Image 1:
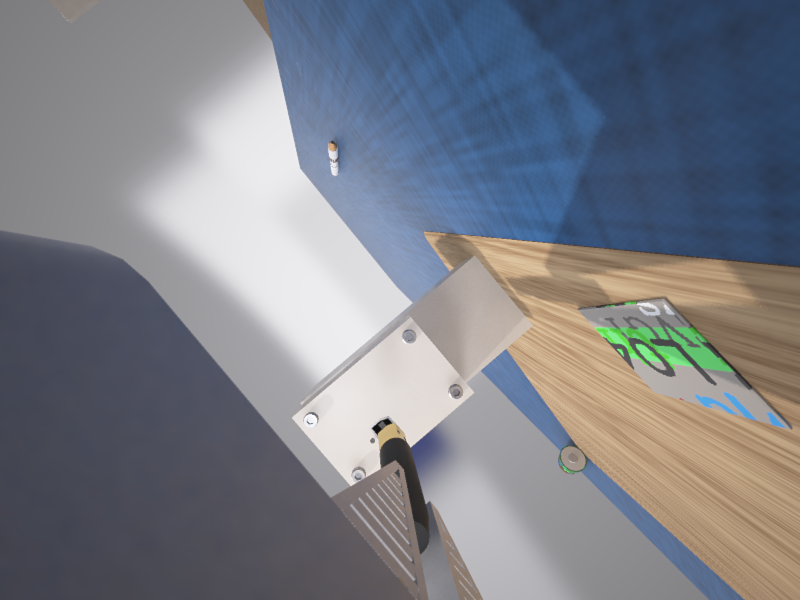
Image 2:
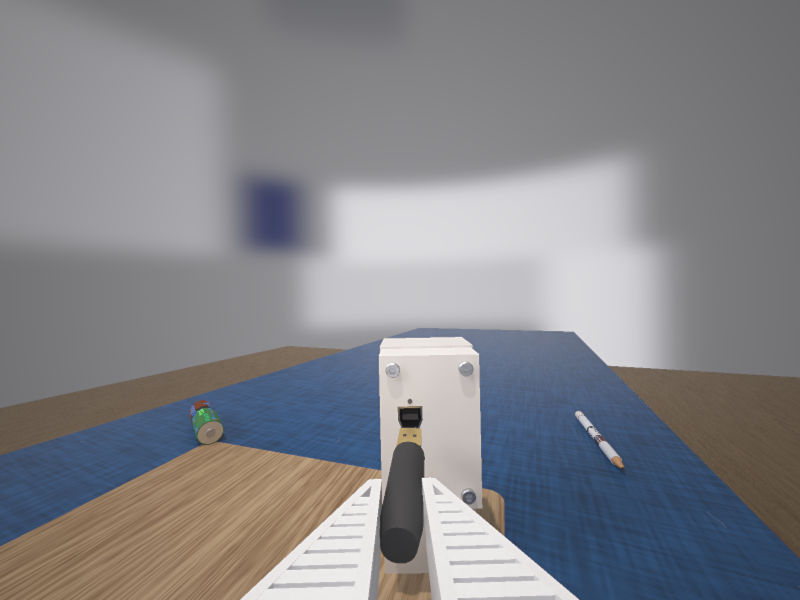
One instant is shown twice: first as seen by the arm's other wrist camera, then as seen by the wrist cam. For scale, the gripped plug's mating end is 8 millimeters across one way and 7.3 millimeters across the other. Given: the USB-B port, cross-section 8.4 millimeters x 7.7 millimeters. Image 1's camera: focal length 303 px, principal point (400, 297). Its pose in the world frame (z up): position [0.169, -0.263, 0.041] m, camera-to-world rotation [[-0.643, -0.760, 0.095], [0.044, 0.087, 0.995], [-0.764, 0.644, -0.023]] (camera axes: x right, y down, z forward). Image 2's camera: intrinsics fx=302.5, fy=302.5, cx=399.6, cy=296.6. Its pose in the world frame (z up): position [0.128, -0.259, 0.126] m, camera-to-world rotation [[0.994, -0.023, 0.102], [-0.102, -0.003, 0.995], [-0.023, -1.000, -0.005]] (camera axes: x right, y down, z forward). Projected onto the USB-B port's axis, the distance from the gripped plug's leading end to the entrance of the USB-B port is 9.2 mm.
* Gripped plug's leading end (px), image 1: (392, 434)
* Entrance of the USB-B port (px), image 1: (385, 429)
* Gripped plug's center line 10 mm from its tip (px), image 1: (394, 448)
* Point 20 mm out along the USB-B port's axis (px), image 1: (384, 456)
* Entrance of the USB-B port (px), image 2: (410, 417)
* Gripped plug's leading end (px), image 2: (410, 437)
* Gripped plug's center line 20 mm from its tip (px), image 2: (407, 470)
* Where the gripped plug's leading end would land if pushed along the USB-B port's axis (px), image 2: (410, 426)
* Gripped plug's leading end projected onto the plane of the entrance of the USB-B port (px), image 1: (392, 423)
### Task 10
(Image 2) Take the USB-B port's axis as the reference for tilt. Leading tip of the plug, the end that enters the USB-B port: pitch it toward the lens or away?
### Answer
Away
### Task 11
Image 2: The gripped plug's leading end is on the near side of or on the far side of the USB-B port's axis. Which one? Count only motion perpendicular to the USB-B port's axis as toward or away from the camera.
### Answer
Far side
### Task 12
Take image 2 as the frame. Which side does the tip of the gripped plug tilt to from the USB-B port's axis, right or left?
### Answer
Right
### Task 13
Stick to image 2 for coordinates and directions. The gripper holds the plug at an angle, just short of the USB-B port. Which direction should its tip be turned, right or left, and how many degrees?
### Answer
Left, 4 degrees
